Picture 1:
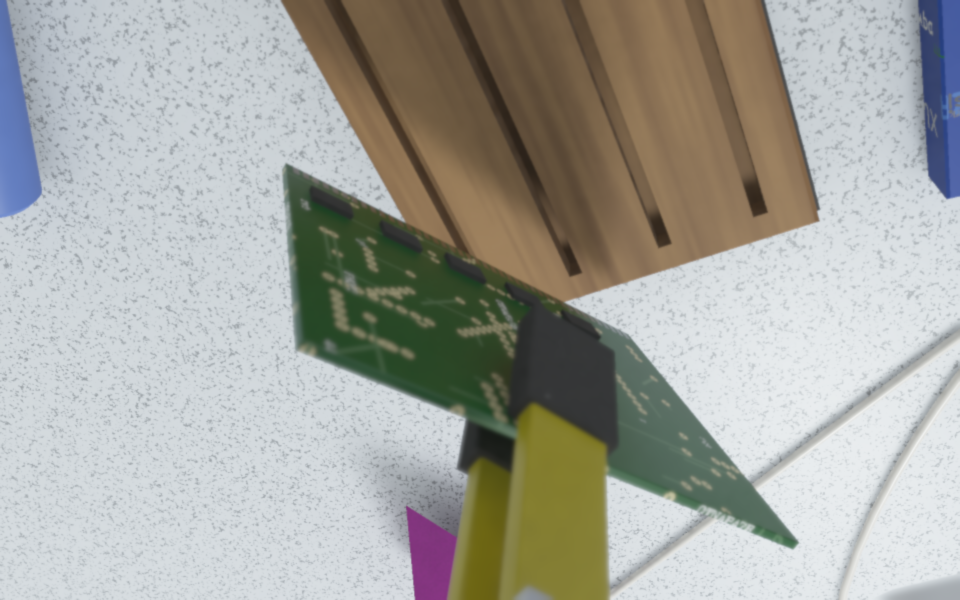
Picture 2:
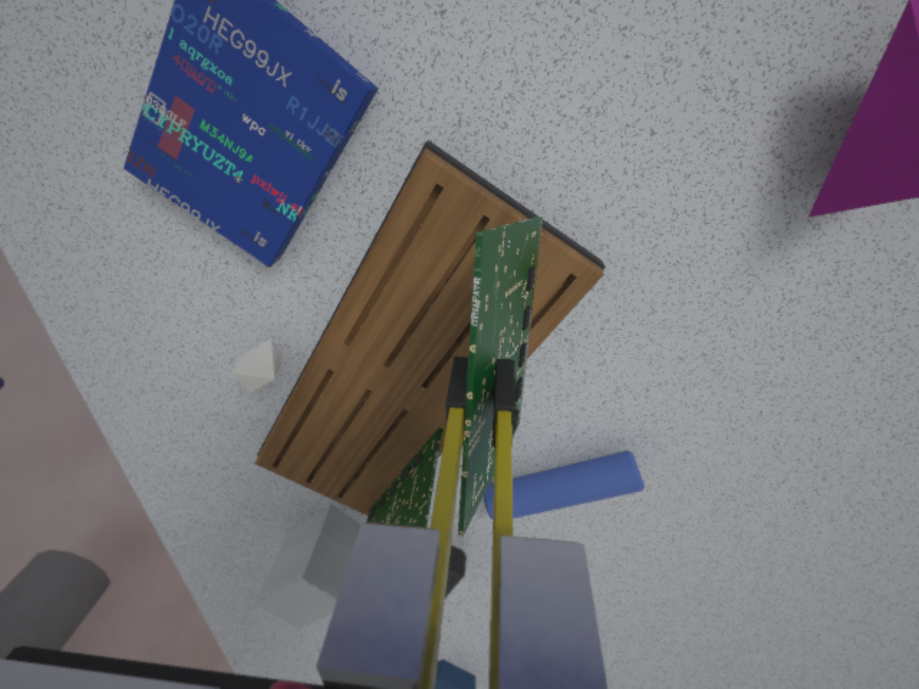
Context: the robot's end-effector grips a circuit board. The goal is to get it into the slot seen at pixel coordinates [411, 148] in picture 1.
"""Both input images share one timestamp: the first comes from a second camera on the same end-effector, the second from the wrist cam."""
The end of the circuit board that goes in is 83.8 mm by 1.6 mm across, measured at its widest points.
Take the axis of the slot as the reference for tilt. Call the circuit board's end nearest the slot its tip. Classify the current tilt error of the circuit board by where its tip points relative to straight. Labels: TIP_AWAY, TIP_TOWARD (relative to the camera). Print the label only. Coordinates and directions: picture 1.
TIP_AWAY
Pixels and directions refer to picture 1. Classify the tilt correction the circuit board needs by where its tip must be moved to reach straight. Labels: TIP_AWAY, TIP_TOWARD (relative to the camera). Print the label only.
TIP_TOWARD
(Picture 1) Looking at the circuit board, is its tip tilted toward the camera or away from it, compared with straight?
away
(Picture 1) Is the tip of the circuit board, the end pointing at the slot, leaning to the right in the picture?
No
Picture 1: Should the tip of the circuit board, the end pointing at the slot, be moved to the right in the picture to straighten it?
Yes
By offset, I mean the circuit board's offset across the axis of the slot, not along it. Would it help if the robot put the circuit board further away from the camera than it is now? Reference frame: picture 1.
No
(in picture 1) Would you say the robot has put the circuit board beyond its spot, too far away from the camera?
Yes
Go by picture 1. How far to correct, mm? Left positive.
18.7 mm
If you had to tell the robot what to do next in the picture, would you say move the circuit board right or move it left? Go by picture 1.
I'd say move it left.
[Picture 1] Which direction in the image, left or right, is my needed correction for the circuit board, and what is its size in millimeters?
Left, 18.7 mm
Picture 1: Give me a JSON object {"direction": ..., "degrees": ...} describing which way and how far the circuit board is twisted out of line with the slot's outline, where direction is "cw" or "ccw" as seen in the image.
{"direction": "ccw", "degrees": 32}
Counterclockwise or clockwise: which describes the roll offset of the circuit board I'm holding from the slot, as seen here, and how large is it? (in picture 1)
Counterclockwise, 32°.
